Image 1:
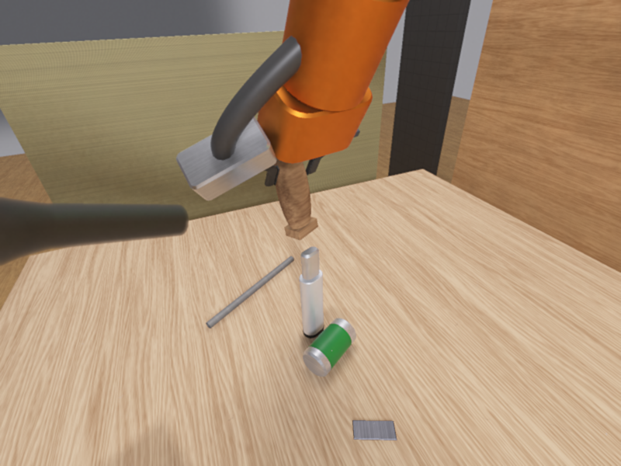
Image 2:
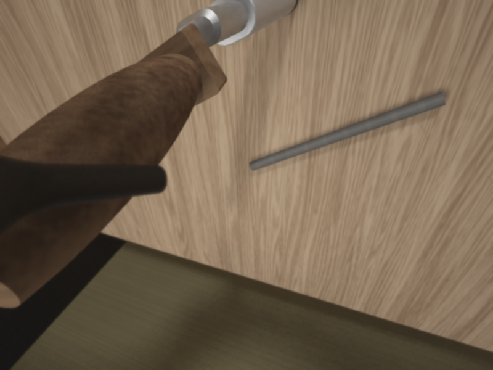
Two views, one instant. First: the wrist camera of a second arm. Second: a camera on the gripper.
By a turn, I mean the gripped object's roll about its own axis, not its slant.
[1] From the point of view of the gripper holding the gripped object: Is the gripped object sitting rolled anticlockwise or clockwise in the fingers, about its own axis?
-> anticlockwise

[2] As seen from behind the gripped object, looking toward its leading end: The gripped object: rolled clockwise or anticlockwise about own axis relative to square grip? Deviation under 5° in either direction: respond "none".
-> anticlockwise
